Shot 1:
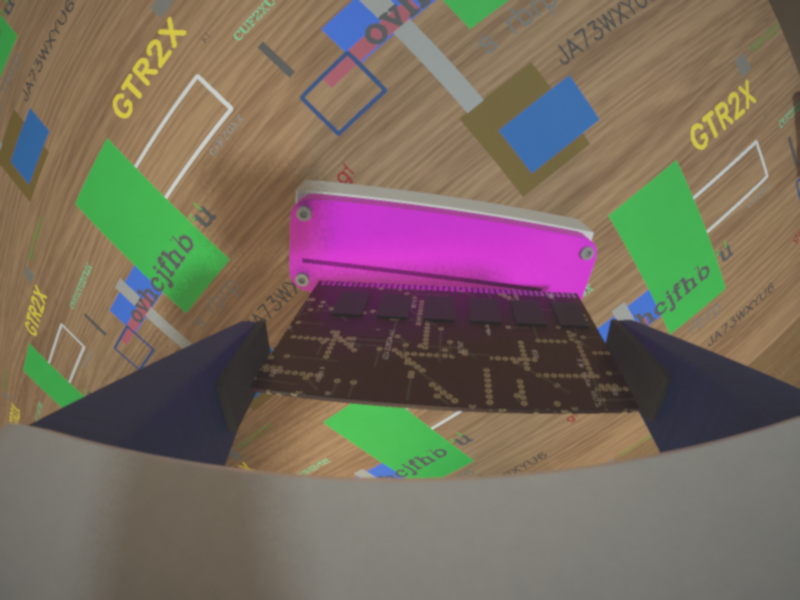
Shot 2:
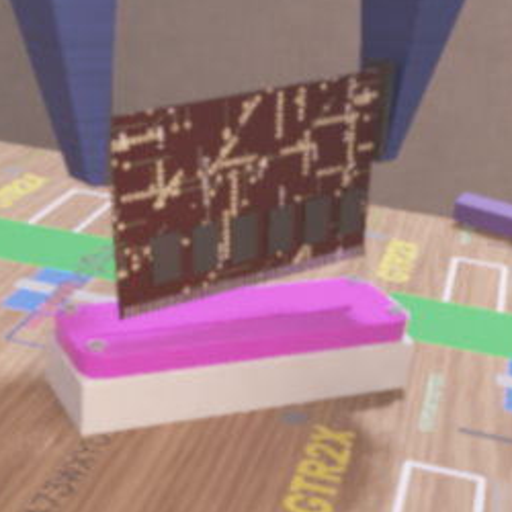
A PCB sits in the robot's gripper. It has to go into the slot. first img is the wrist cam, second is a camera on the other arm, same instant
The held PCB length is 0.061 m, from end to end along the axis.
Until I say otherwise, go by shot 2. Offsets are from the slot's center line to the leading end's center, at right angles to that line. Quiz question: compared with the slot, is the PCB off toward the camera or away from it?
Away from it
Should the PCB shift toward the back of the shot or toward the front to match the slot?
Toward the front
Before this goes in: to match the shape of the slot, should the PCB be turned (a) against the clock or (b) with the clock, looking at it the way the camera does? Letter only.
b
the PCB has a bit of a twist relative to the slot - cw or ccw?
ccw
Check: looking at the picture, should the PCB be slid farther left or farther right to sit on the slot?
Farther left
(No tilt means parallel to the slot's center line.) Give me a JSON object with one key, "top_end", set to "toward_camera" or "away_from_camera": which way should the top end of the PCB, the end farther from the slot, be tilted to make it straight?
{"top_end": "away_from_camera"}
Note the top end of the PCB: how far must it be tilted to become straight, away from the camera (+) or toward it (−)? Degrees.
2°
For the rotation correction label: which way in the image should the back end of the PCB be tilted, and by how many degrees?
Right, 5°
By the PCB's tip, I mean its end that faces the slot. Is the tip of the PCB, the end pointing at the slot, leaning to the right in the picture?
Yes
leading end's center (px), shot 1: [448, 288]
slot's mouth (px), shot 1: [425, 275]
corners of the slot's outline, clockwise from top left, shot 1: [307, 258], [537, 287], [536, 291], [307, 263]
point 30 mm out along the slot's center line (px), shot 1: [429, 316]
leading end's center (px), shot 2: [248, 286]
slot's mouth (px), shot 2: [225, 321]
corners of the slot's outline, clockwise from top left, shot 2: [92, 335], [342, 307], [345, 309], [94, 338]
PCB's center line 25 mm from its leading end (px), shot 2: [249, 212]
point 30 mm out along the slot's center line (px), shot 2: [234, 234]
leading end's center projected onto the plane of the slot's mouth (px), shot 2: [244, 317]
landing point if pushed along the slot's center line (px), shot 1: [446, 274]
